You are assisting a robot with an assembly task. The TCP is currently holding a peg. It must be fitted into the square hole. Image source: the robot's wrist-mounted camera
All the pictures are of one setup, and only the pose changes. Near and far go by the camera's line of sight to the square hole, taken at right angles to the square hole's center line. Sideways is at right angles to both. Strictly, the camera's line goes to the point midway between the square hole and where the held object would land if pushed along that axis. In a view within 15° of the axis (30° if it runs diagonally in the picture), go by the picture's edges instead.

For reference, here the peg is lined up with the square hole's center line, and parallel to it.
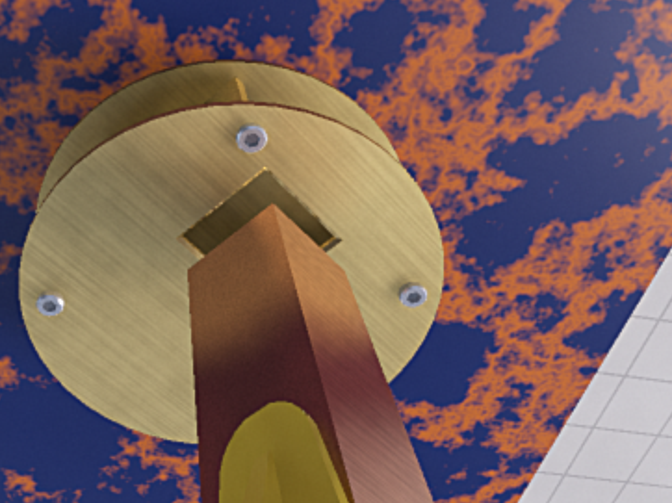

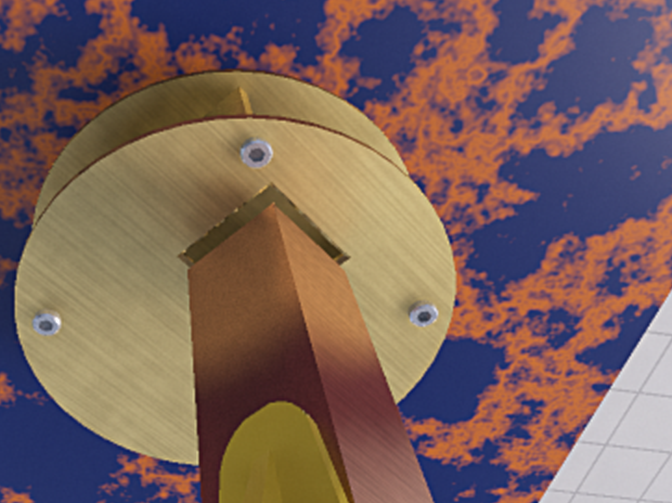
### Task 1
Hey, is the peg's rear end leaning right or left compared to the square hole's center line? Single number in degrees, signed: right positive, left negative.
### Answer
0
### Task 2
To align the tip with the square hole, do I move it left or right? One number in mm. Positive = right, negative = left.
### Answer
0.1
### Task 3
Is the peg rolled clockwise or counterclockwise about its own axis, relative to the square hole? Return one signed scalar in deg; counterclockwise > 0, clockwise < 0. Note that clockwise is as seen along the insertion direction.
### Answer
0
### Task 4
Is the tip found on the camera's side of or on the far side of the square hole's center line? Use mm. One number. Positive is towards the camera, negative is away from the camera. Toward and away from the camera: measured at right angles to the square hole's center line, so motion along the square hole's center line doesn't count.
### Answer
0.0
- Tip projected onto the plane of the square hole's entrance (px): (263, 257)
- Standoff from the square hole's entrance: 3.6 mm

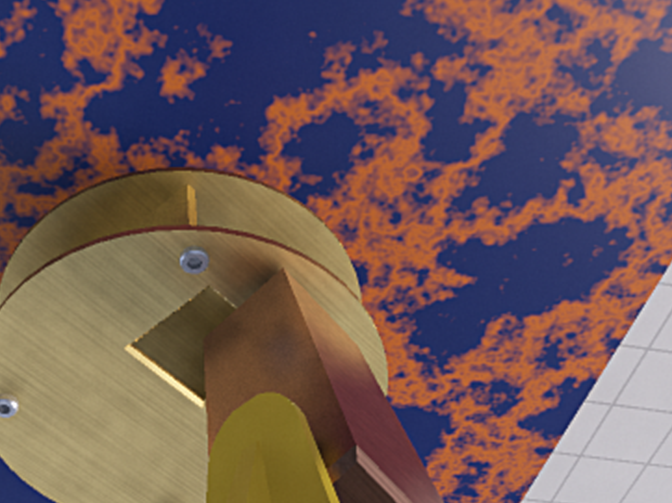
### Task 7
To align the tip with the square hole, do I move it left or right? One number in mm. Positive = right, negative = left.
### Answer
-17.9
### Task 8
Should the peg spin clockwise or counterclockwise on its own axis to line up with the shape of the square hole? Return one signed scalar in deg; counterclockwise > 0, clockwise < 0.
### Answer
0
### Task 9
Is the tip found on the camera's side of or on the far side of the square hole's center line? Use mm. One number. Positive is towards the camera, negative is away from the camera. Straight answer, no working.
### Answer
6.5
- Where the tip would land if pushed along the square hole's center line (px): (275, 321)
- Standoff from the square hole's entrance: 6.0 mm

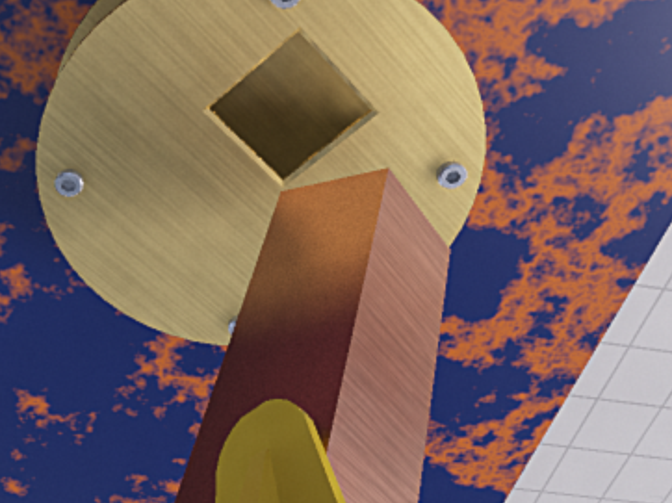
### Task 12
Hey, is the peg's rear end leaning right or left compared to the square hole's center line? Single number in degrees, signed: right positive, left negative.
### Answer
-29
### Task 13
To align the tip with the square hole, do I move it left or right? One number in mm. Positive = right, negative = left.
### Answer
-5.6
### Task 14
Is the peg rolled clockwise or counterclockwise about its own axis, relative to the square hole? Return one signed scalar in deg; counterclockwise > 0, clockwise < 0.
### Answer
-6
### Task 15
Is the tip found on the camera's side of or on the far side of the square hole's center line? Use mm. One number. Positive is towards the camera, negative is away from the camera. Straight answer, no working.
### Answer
-18.2
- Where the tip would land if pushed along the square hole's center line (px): (340, 164)
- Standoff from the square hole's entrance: 21.7 mm

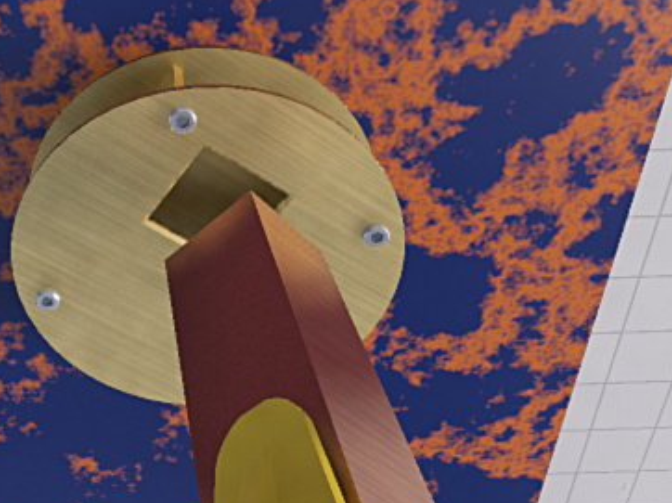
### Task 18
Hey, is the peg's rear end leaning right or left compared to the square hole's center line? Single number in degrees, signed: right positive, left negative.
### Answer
5
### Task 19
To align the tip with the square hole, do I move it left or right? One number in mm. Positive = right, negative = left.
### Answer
-4.7
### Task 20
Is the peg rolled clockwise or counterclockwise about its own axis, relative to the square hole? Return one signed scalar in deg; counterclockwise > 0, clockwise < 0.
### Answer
-13
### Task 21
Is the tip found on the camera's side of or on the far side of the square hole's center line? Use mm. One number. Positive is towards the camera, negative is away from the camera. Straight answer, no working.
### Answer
5.1
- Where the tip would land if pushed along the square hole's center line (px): (233, 191)
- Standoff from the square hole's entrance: 25.5 mm

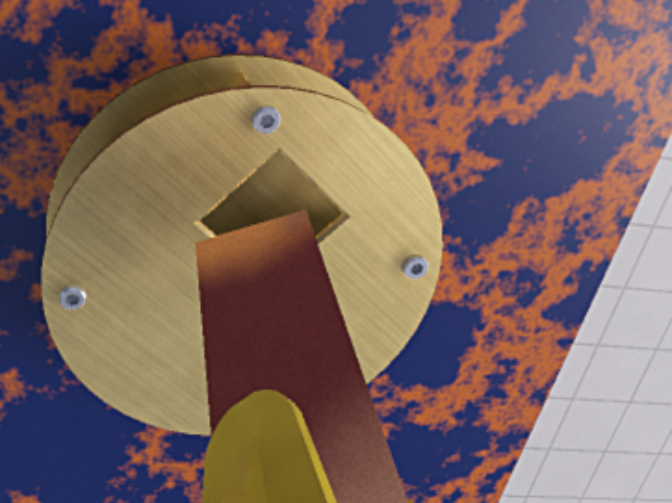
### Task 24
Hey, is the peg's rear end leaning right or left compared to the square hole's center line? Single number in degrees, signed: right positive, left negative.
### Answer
-7
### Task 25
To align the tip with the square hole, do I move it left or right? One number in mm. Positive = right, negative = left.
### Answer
6.6
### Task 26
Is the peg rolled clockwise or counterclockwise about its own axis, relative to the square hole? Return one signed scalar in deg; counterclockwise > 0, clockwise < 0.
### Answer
-24
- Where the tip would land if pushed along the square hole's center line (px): (246, 223)
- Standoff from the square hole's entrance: 19.3 mm

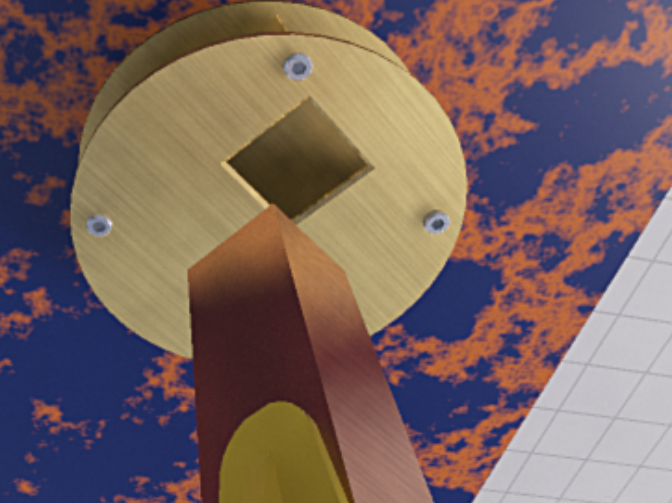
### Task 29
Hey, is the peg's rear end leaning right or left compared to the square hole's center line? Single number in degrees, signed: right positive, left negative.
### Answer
-1
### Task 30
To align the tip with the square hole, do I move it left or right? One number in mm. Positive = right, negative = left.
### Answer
14.9
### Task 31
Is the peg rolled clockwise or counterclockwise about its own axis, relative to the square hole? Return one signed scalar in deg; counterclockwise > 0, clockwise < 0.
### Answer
2
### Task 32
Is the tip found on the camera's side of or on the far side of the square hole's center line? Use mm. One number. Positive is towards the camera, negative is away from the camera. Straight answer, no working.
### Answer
-5.2
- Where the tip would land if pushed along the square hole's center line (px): (248, 198)
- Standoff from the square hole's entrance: 28.7 mm

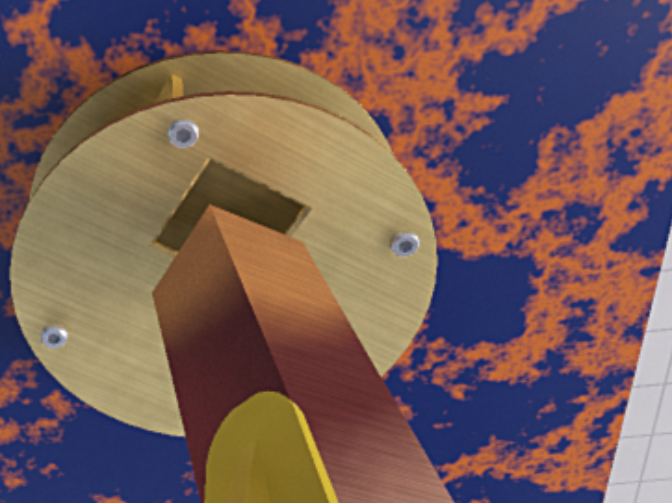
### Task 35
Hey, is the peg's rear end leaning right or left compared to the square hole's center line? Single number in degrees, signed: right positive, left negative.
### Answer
9
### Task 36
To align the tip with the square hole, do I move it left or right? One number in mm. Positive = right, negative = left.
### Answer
2.0
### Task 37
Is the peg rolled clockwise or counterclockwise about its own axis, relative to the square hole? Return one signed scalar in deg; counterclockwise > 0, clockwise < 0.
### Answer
-1
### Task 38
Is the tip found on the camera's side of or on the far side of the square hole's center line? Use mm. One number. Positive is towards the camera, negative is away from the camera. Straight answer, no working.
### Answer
-1.3
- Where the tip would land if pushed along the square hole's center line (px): (222, 233)
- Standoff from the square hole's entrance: 11.9 mm
